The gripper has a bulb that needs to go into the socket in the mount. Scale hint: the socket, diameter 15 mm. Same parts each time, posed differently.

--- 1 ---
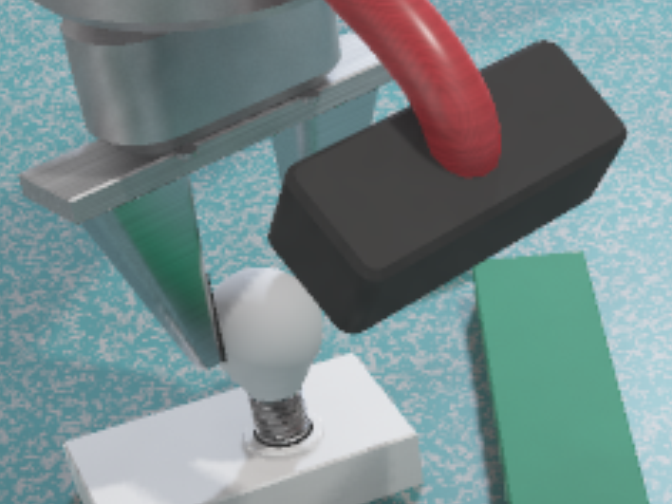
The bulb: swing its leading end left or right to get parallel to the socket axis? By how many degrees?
0.0°
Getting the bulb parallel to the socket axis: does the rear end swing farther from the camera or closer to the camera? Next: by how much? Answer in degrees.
0.0°

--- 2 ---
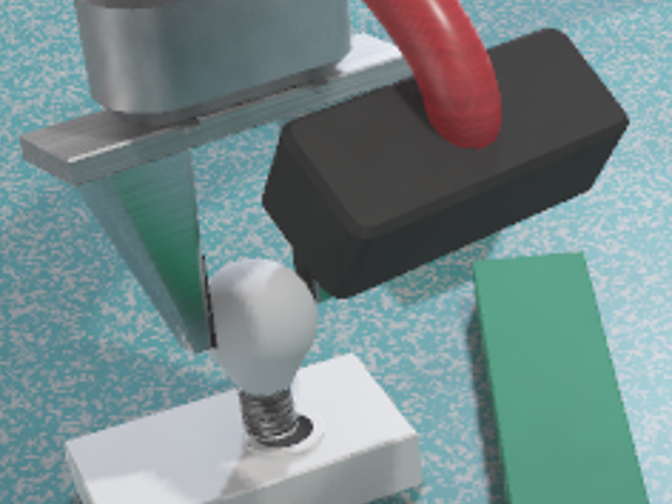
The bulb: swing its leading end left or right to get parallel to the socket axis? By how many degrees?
3.3° right
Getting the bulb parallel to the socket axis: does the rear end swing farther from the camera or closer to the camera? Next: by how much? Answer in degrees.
3.3° closer

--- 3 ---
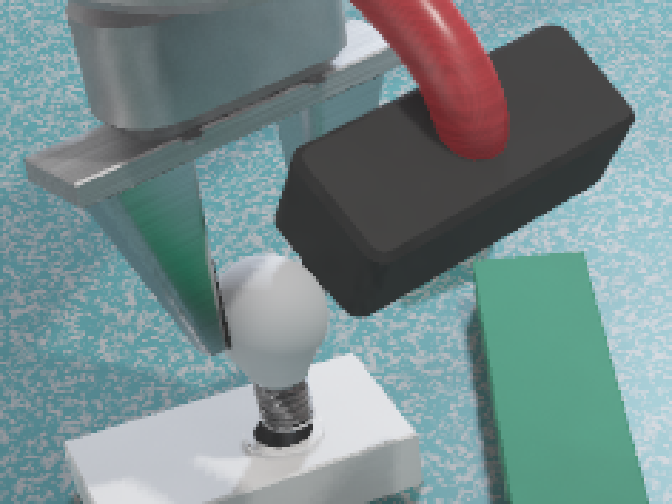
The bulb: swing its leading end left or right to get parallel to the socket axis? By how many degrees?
0.0°
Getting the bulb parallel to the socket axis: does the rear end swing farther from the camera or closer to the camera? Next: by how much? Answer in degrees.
0.0°

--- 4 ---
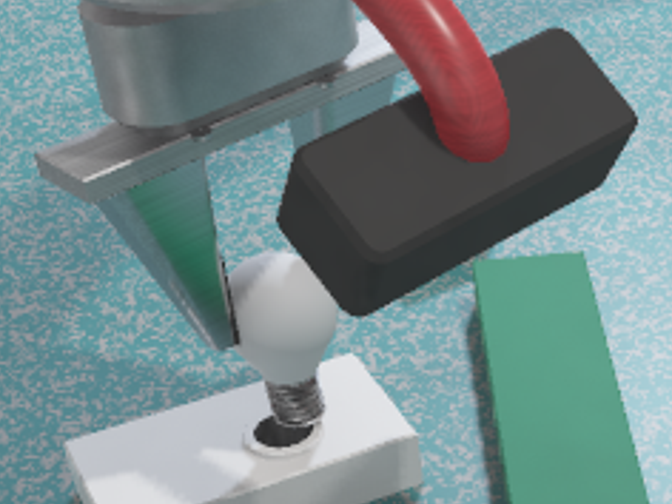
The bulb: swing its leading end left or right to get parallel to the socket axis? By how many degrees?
1.0° left
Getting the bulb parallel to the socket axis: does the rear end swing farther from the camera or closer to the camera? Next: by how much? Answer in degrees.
0.8° farther

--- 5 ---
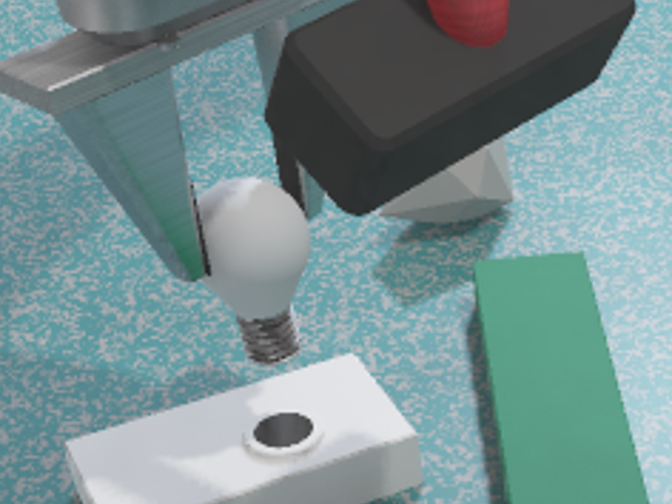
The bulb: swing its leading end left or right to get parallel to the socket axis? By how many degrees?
2.2° left
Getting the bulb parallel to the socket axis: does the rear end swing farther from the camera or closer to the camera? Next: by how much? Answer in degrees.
0.0°

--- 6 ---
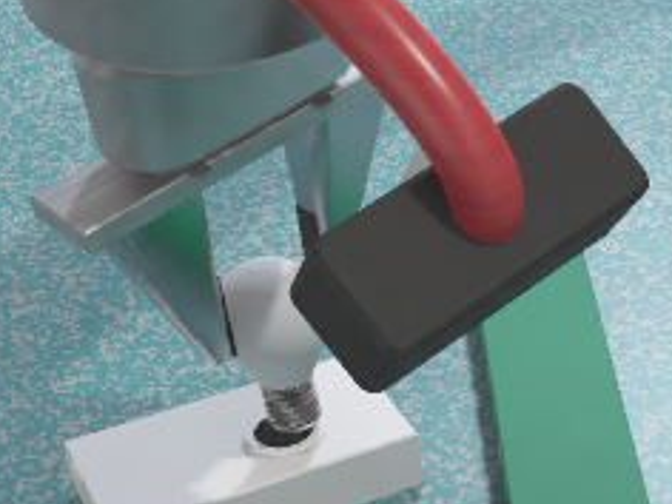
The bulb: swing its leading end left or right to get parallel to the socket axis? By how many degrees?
2.1° left
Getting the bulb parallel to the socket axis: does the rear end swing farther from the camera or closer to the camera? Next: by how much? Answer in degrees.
1.5° farther

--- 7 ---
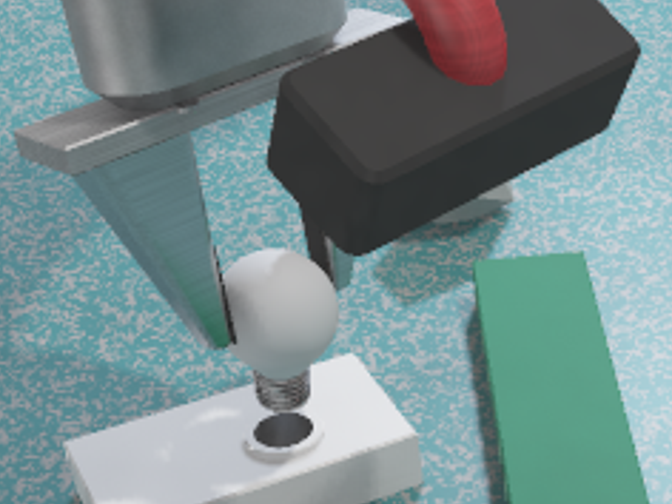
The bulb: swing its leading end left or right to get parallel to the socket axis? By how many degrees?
3.7° right
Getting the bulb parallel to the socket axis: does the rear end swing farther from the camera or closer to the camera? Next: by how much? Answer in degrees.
18.0° farther

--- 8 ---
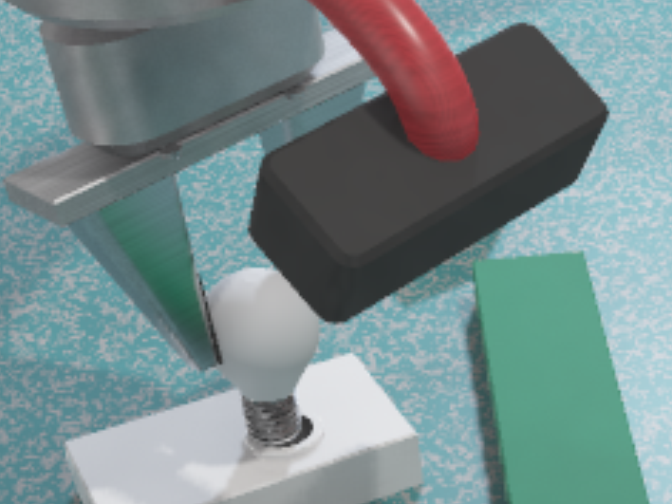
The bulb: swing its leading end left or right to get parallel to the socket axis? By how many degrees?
2.3° right
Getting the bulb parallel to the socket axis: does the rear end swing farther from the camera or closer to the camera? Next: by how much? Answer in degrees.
1.2° farther
